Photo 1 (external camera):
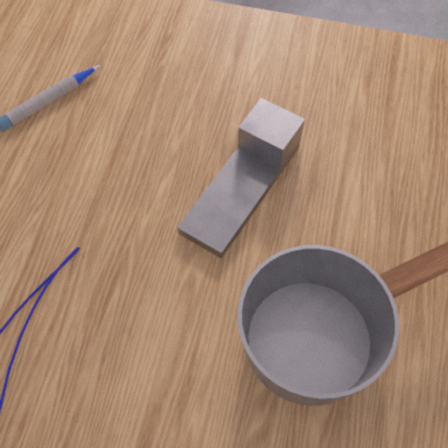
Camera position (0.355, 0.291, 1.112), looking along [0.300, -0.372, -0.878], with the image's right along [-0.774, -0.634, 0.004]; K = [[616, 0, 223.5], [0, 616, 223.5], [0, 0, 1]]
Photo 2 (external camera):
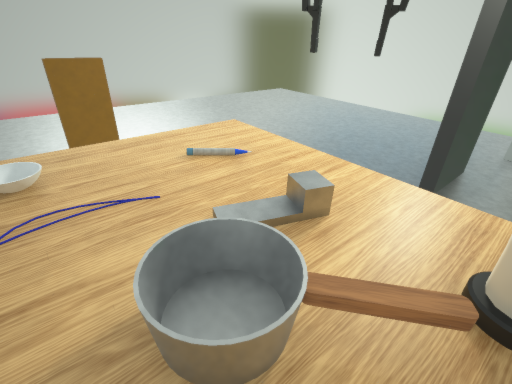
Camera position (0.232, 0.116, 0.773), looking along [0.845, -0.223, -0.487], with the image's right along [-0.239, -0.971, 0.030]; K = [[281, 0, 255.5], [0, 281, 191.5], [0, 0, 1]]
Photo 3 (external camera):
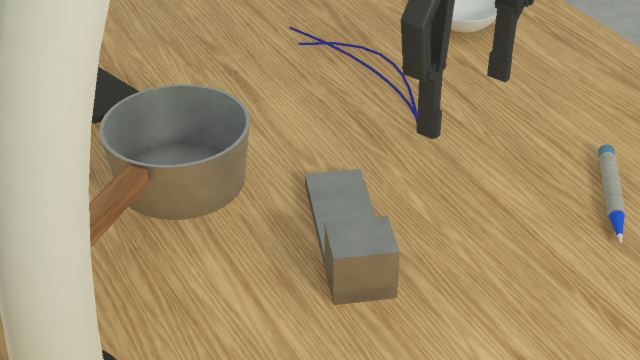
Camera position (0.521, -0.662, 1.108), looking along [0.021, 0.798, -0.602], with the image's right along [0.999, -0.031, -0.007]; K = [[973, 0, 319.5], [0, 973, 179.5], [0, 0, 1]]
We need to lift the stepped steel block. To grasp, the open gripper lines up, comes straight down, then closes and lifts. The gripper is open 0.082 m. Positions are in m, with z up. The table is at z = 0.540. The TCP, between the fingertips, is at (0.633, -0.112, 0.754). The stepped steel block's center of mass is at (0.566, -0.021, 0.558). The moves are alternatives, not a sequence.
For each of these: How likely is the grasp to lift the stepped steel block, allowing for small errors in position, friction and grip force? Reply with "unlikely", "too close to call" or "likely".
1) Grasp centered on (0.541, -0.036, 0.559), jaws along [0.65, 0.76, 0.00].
unlikely
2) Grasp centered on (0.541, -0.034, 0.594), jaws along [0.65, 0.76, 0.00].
unlikely
